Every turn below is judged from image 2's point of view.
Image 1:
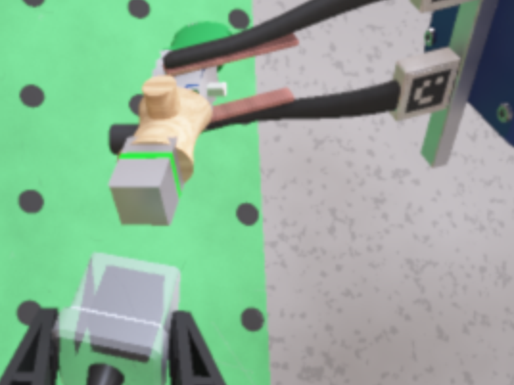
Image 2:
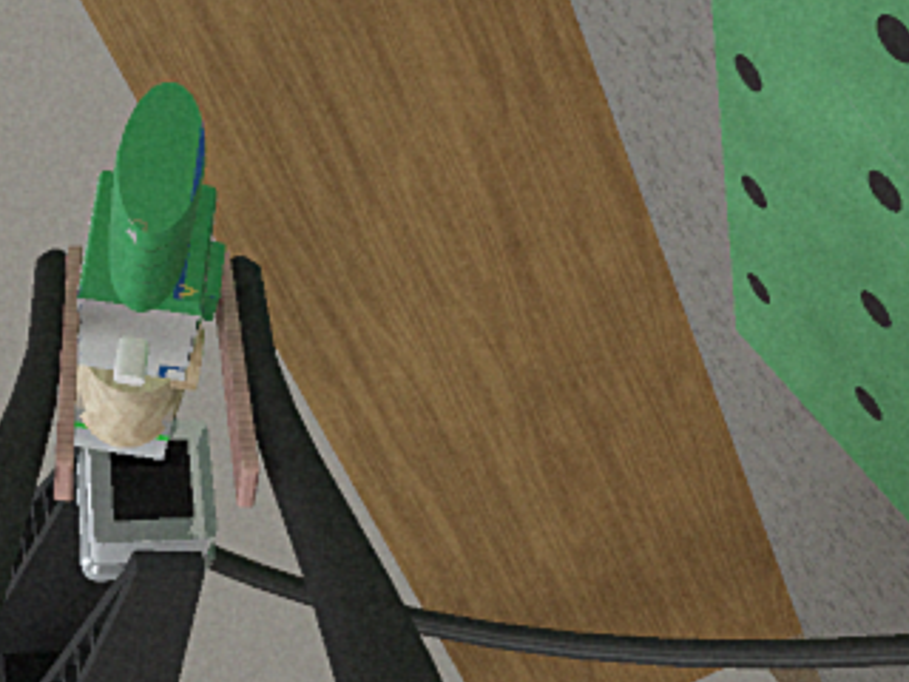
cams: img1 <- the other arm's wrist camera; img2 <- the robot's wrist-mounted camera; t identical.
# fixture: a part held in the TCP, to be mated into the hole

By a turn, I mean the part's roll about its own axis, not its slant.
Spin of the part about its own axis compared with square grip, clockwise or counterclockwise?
Clockwise

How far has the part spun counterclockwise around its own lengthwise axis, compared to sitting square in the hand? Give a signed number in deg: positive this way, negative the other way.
-7
